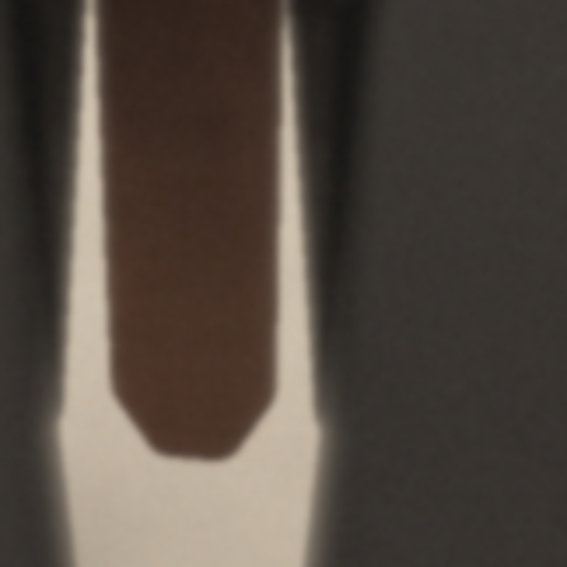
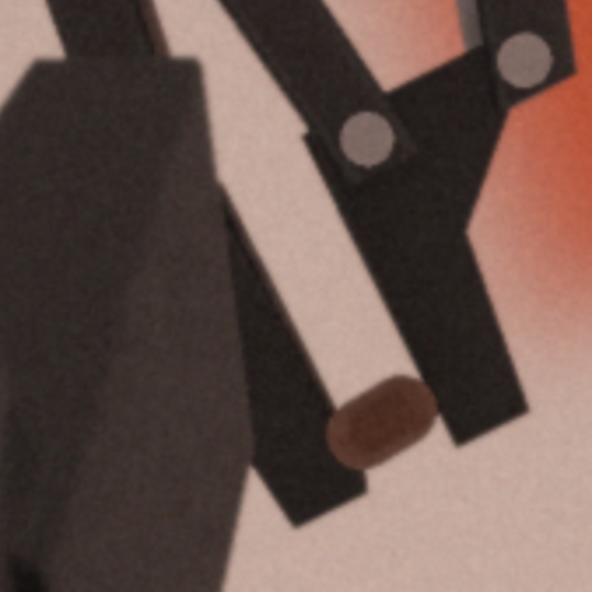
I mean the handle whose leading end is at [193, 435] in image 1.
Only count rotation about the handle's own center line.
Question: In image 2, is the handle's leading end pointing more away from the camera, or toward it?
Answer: Toward
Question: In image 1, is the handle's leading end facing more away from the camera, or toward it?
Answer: Away
